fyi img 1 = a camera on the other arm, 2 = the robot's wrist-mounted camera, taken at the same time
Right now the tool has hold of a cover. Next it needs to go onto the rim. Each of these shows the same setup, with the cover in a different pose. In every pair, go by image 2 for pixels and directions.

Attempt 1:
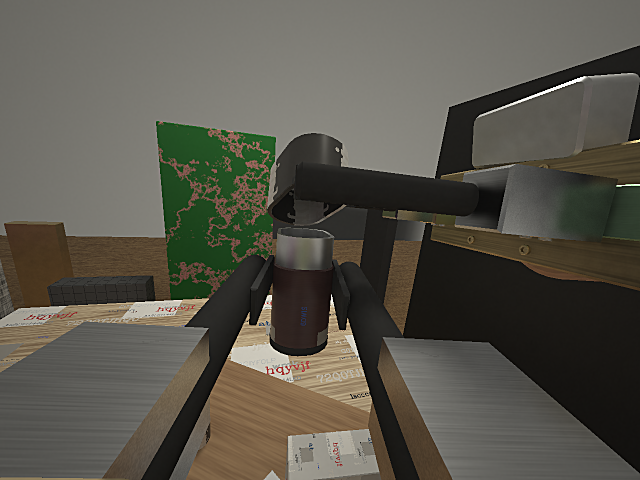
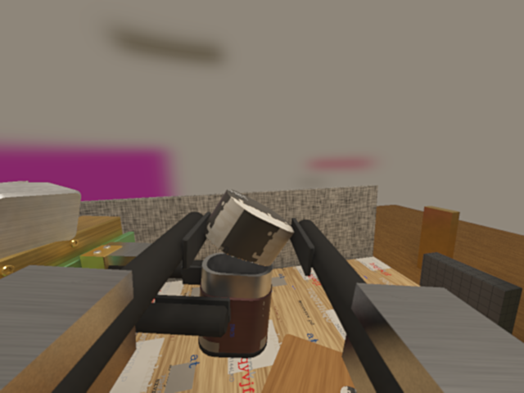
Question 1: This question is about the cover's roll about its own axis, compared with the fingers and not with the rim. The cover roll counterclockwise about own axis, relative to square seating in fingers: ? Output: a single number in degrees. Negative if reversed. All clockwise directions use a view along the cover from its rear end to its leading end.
24

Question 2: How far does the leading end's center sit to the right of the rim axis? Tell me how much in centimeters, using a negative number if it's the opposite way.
0.0

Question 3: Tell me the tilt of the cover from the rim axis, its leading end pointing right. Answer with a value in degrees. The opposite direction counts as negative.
-28

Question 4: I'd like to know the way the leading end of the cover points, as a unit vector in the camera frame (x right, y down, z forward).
[-0.55, 0.82, 0.15]

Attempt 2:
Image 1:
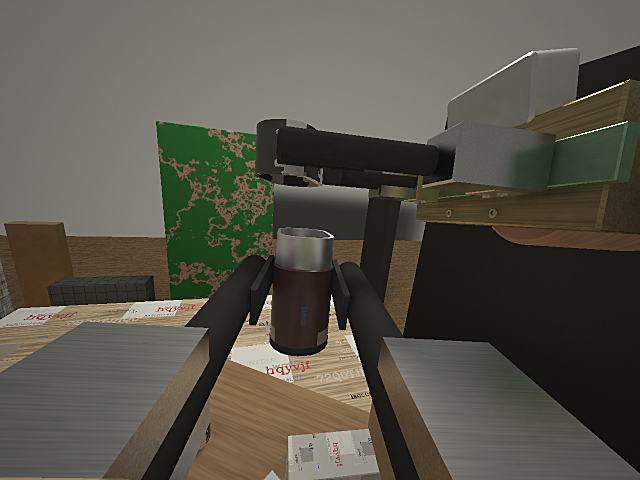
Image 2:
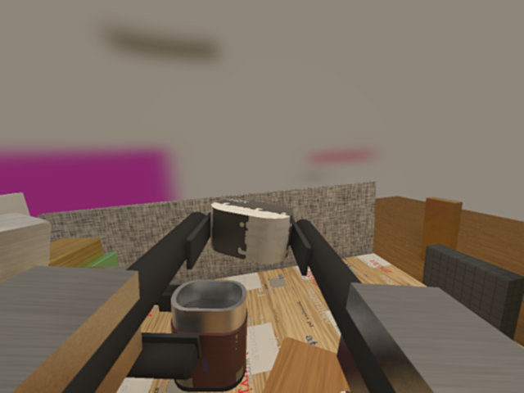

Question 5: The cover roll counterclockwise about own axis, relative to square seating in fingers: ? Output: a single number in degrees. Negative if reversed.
-22

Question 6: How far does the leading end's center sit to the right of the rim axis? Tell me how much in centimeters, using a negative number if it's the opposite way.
2.1

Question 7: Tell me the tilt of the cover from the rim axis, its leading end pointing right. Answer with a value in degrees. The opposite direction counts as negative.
-2

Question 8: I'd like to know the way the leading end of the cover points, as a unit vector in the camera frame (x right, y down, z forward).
[-0.08, 0.98, 0.21]

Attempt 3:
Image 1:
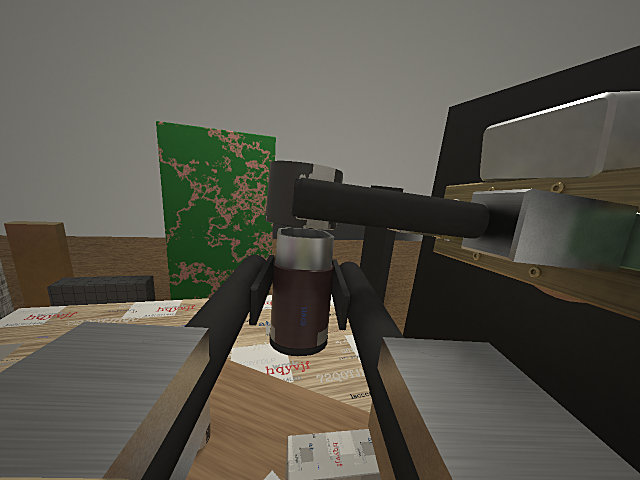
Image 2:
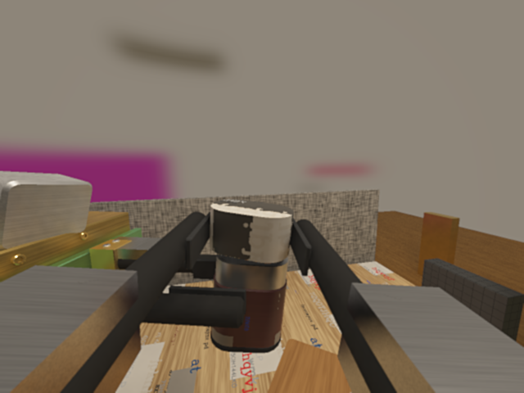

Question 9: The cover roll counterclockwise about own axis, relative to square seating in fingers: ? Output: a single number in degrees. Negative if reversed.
-14

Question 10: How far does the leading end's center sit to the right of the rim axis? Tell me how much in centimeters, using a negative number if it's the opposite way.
-0.2

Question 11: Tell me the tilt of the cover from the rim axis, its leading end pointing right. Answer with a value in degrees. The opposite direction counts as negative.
0

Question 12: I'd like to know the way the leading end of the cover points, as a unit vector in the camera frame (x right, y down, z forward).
[-0.08, 0.98, 0.21]

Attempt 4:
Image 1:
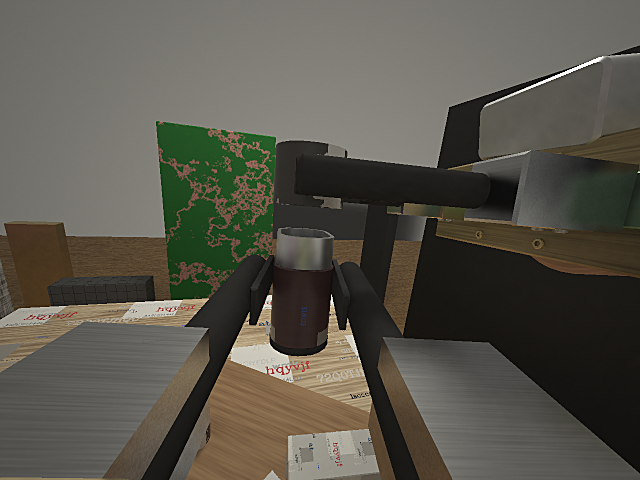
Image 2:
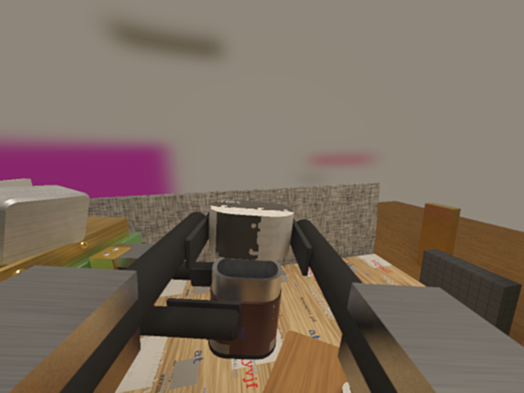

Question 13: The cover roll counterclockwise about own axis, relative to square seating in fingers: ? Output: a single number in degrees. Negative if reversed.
0

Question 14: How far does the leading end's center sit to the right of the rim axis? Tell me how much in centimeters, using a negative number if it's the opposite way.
0.0

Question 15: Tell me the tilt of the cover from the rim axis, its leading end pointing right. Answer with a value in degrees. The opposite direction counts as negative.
0

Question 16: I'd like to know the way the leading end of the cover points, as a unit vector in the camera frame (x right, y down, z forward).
[-0.08, 0.98, 0.21]

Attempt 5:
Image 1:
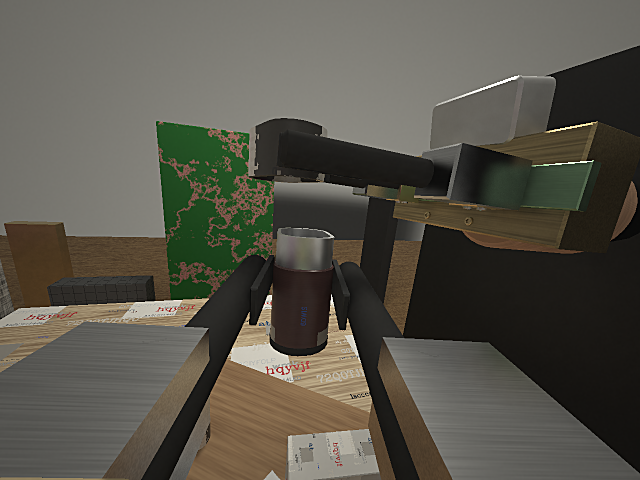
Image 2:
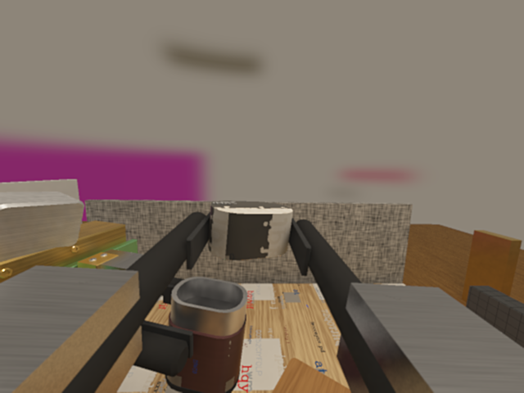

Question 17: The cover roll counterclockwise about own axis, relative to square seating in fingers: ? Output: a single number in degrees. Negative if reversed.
22

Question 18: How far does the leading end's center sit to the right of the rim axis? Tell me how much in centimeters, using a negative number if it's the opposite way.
1.7

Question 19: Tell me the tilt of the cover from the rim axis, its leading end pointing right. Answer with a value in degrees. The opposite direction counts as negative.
1

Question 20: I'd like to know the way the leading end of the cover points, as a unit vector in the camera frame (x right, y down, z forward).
[-0.11, 0.98, 0.16]

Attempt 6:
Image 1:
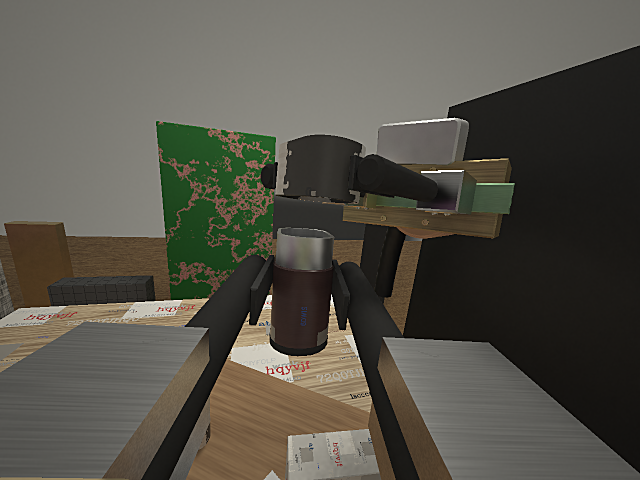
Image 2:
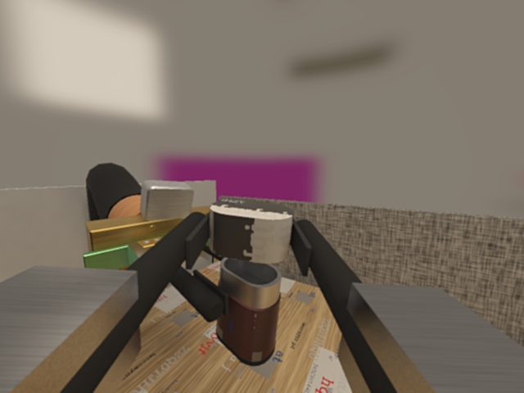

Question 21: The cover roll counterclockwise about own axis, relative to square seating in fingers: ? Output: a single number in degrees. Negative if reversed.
-11

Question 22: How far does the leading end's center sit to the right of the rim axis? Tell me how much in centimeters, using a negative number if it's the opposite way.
-0.1

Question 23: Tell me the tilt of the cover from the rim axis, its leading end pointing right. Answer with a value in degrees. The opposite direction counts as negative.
1

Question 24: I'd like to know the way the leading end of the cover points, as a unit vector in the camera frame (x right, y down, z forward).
[-0.07, 0.97, 0.25]
